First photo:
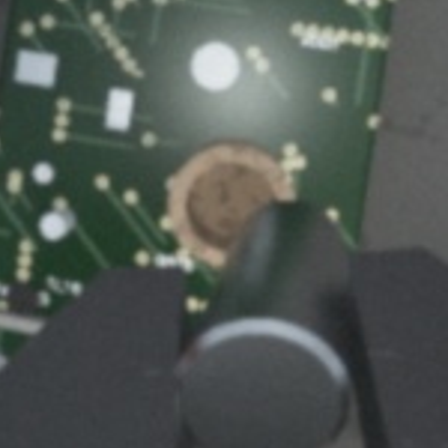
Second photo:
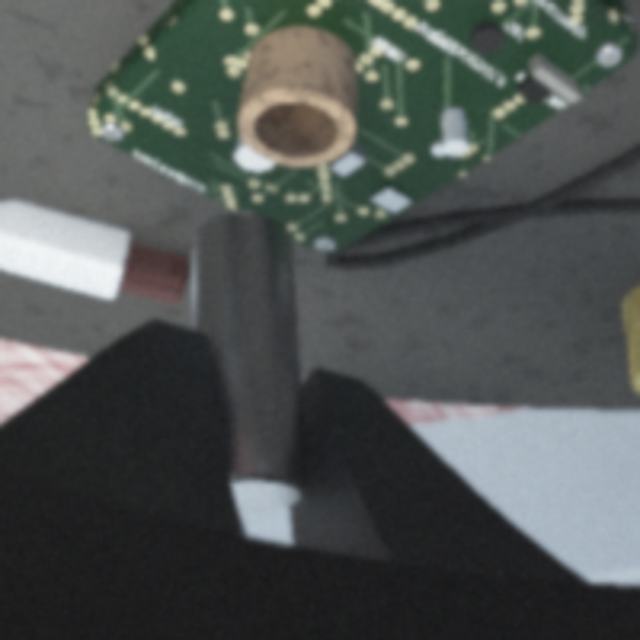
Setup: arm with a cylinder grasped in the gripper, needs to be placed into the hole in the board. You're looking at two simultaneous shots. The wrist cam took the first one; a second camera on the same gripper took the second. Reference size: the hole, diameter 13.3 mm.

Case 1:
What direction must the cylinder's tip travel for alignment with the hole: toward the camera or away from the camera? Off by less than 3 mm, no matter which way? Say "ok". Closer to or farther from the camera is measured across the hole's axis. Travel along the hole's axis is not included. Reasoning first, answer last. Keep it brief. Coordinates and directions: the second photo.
Tip at (242, 237), hole at (295, 131)
Gap along the axis ≈ 23.4 mm
Pushed straight in, it lands at (261, 108)
Its miss has a component of 18.8 px toward the camera
Scale that way ≈ 4.34 px/mm
Offset = 18.8 / 4.34 = 4.3 mm
=> Away

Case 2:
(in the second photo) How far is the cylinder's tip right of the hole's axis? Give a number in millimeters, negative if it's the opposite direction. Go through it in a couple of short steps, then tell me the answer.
Tip at (242, 237), hole at (295, 131)
Gap along the axis ≈ 23.4 mm
Pushed straight in, it lands at (261, 108)
Its miss has a component of 36.5 px left
Scale that way ≈ 6.57 px/mm
Offset = 36.5 / 6.57 = 5.6 mm
=> -5.6

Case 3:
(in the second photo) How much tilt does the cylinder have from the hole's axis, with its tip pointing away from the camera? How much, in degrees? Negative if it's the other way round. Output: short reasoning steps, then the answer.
If it were straight, the cylinder would be seen about 57° from end-on
It's seen about 54° from end-on
Its tail end leans 57 - 54 = 3° toward the camera, so its tip points away from the camera
=> 3

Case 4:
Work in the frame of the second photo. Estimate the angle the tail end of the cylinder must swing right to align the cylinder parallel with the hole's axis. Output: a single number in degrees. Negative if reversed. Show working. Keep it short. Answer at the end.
Tip at (242, 237)
30 mm back along its center line: (246, 449)
If it were straight, that would be at (205, 450)
The difference has a component of 40.0 px right
At about 8.89 px/mm, that's 40.0 / 8.89 = 4.5 mm
Its tail end leans asin(4.5 / 30) = 9° that way, so its tip points left
=> -9

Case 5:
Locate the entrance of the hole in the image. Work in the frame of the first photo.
(231, 207)

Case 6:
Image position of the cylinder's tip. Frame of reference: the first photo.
(289, 252)

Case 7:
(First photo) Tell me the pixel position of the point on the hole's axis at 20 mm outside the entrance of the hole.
(229, 233)

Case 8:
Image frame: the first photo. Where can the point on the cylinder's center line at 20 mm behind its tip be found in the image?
(276, 319)

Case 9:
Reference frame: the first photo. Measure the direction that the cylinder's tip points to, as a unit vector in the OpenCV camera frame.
[0.08, -0.03, 1.00]

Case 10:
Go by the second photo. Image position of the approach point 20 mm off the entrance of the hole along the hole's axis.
(283, 239)

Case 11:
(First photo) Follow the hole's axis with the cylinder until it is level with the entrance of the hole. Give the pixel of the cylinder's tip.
(279, 218)

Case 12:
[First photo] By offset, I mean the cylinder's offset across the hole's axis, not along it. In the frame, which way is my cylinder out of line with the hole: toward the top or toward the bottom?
bottom

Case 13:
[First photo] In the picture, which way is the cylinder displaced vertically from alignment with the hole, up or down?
Down
